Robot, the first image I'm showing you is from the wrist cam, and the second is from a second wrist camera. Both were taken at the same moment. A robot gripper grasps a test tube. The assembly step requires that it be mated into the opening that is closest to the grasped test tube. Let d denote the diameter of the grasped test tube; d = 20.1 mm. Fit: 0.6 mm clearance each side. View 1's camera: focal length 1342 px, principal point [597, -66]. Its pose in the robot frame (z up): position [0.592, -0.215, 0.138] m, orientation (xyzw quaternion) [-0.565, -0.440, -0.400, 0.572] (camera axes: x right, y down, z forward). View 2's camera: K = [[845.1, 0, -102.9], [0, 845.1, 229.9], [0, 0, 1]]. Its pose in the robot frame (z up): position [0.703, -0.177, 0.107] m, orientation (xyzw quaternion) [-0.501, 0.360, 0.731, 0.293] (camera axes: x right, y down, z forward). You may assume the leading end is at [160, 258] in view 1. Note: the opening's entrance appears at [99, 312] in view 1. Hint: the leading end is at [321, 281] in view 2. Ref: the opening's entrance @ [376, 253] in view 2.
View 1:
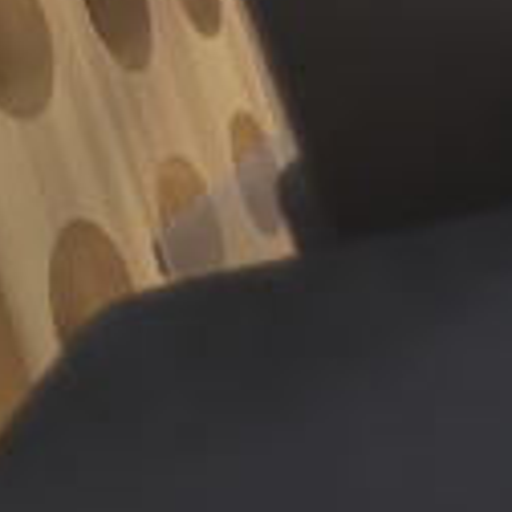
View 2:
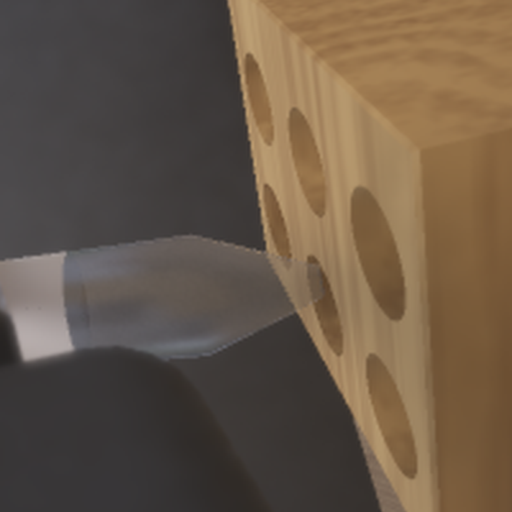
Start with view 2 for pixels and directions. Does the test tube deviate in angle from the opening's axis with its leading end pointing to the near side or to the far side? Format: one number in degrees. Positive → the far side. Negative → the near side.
-8

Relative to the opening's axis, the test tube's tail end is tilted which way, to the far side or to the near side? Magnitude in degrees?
Far side, 8 degrees

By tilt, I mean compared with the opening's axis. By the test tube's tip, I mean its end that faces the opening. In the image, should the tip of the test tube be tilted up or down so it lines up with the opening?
up

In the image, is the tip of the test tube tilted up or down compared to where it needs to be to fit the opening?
down

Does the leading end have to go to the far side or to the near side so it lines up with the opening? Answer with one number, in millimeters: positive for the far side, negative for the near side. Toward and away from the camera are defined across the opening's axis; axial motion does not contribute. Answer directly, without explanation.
-2.8

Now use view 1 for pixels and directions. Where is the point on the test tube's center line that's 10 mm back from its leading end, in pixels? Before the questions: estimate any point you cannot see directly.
[249, 228]

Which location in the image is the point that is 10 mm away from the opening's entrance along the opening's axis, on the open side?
[185, 286]

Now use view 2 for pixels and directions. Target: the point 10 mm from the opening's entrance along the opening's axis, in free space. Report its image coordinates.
[306, 267]

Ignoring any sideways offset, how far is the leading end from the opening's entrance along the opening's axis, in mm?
8.0 mm

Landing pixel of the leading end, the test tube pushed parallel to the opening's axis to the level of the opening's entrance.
[375, 269]

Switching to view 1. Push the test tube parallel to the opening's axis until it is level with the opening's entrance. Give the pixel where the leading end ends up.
[91, 279]

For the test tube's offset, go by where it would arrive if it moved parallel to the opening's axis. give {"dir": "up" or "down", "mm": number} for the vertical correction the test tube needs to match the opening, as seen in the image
{"dir": "down", "mm": 3.7}

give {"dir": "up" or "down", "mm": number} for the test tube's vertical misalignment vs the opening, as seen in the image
{"dir": "up", "mm": 3.7}

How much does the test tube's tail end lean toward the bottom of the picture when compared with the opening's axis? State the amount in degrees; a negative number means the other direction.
-2

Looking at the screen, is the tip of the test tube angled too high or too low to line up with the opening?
Too low
